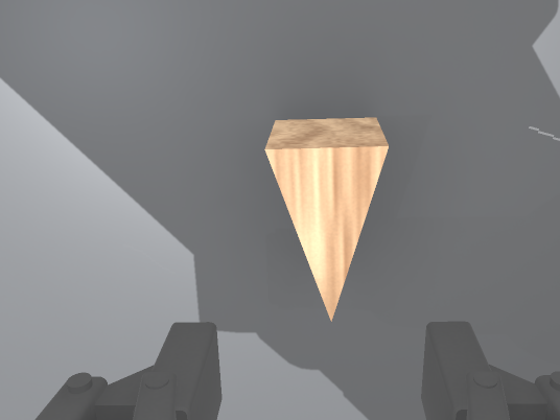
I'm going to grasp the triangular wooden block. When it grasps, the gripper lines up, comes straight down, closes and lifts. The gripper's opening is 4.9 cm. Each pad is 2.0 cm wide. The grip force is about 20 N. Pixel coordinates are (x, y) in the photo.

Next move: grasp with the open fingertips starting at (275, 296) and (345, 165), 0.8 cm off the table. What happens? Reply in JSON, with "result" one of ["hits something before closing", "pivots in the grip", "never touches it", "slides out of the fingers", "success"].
{"result": "hits something before closing"}
